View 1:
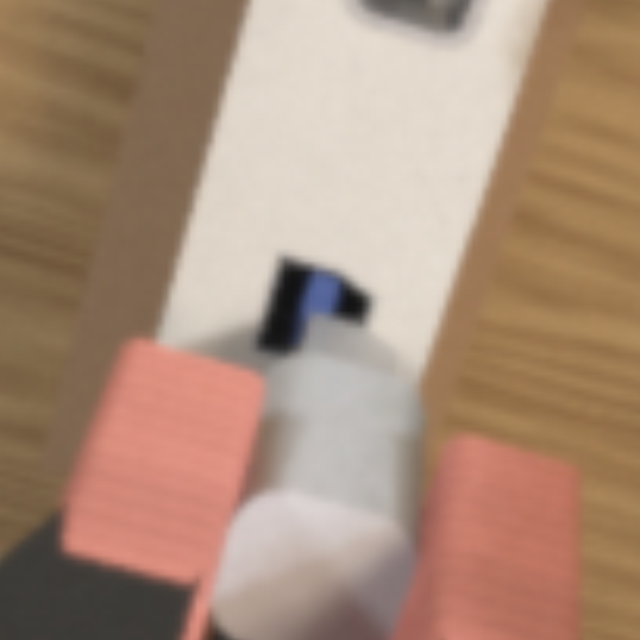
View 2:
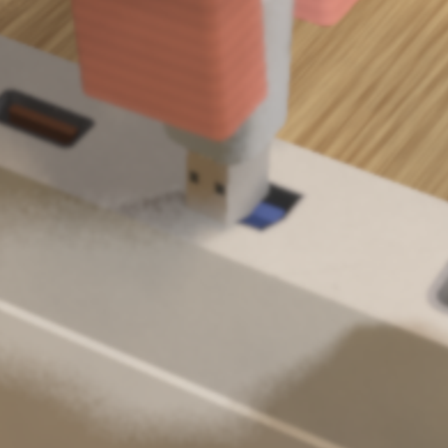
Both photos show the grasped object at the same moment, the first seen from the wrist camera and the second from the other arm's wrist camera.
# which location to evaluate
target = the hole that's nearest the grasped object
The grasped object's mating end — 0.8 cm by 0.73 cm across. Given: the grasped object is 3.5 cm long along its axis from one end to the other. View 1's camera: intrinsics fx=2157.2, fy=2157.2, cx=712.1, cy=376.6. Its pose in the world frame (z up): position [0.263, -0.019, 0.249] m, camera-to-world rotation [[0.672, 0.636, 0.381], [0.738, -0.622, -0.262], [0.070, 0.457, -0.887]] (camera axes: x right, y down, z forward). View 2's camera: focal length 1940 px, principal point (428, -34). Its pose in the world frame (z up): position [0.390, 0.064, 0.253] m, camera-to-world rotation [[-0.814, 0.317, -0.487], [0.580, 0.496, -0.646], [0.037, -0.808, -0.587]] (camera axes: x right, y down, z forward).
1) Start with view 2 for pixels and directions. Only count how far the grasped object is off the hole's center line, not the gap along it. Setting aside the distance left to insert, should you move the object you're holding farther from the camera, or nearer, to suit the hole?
Farther
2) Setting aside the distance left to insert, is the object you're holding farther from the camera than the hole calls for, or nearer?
Nearer
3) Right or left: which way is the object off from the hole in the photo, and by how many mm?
Left, 4 mm
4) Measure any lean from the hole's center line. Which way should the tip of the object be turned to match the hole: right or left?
Right
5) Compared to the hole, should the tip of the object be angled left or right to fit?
Right.
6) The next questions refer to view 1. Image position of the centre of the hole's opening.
(315, 316)
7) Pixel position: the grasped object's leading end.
(342, 367)
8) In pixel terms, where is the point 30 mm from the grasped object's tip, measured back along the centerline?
(318, 547)
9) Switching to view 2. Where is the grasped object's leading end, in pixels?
(222, 199)
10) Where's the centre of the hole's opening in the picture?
(256, 203)
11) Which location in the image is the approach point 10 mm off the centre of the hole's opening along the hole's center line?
(255, 139)
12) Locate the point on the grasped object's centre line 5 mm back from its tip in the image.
(223, 168)
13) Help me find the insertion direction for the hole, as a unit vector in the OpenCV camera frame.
[-0.04, 0.81, 0.59]
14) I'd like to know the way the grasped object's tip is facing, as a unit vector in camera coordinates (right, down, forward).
[-0.09, 0.78, 0.62]
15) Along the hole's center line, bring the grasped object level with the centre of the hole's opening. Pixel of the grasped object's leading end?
(223, 211)
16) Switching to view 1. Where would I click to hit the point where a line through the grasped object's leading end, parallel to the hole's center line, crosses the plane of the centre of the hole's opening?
(344, 357)
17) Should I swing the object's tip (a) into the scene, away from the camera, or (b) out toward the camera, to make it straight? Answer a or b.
b
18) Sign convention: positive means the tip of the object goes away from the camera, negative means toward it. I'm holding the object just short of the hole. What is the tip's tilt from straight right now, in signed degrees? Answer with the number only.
4
